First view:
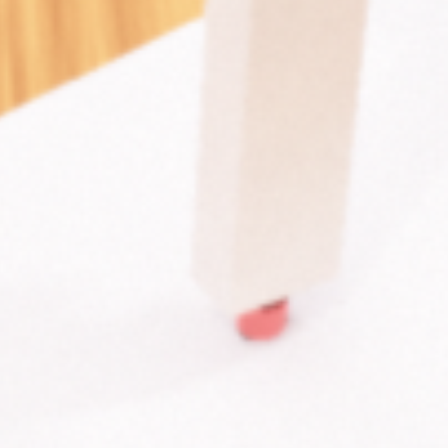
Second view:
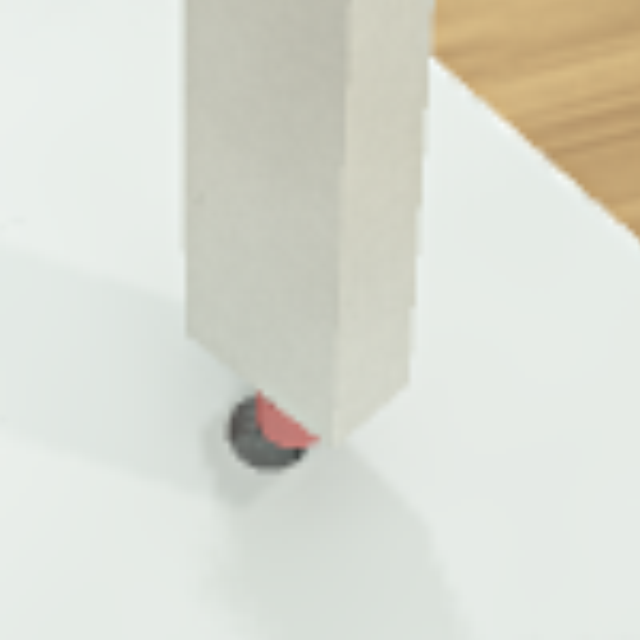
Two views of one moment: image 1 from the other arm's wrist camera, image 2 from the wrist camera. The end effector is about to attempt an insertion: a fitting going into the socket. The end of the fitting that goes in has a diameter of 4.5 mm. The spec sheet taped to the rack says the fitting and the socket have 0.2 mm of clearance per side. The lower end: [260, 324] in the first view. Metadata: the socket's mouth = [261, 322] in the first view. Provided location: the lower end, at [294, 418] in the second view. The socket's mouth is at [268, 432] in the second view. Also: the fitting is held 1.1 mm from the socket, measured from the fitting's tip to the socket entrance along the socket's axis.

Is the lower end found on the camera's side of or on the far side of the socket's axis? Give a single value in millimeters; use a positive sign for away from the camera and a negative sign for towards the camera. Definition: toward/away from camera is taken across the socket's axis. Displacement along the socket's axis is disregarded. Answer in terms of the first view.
-1.5
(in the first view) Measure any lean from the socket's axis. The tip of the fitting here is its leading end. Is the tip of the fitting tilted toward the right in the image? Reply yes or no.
no
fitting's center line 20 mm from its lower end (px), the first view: [276, 145]
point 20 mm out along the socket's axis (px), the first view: [222, 152]
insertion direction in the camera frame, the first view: [0.04, 0.71, 0.71]
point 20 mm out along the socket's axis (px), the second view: [307, 276]
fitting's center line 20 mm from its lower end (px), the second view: [300, 193]
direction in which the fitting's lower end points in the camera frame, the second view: [-0.01, 0.74, 0.67]
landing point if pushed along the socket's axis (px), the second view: [292, 426]
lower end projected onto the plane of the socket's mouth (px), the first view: [262, 333]
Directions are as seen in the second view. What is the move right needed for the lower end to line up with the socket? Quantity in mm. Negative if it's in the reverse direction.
-1.3
